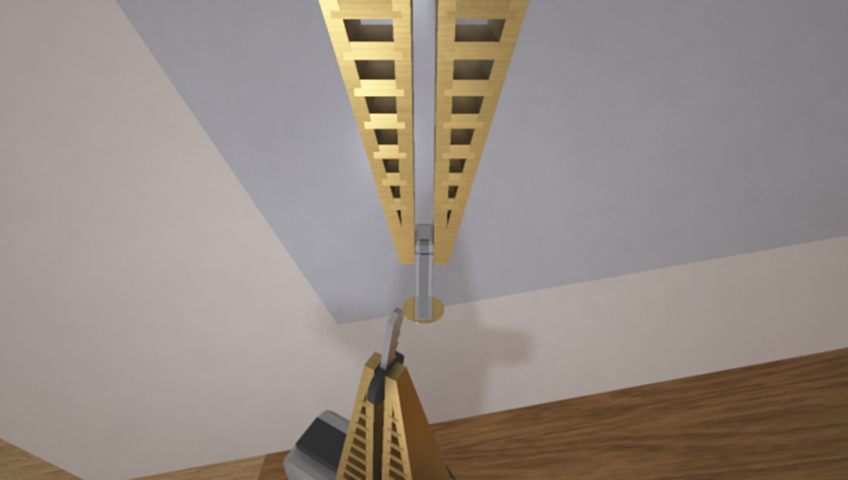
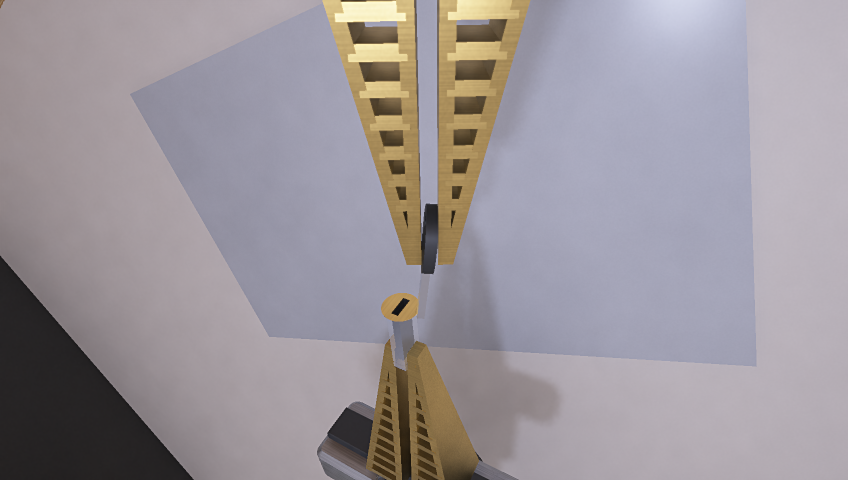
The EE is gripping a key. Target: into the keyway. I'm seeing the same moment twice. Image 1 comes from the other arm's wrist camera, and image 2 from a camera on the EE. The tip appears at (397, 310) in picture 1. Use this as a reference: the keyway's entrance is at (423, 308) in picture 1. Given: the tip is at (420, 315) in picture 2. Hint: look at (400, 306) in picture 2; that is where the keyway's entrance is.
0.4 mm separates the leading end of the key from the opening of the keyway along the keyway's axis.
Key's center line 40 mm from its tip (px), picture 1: (384, 386)
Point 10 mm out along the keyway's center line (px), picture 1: (423, 330)
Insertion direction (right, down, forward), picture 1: [0.01, -0.83, -0.56]
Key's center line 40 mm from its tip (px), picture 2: (430, 225)
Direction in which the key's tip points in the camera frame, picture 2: [-0.08, 0.75, 0.65]
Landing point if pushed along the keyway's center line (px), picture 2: (420, 315)
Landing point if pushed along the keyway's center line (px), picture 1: (397, 309)

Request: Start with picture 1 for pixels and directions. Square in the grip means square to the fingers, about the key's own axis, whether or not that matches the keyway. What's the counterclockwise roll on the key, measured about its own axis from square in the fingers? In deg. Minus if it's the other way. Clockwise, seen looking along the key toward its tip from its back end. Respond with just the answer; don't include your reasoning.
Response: 0

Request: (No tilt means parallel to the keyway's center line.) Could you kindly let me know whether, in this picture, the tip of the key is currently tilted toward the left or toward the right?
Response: The tip is tilted toward the right.

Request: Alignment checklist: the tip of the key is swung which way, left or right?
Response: right

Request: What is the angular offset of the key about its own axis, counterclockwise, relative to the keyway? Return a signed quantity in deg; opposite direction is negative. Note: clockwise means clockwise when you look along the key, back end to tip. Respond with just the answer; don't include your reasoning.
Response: 29

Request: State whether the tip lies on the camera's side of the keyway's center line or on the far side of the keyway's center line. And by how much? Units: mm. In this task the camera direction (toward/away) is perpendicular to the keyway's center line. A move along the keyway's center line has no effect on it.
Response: 0 mm

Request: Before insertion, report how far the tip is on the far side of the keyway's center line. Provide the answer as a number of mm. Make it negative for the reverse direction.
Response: 0

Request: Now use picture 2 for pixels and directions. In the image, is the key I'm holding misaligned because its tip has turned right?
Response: No
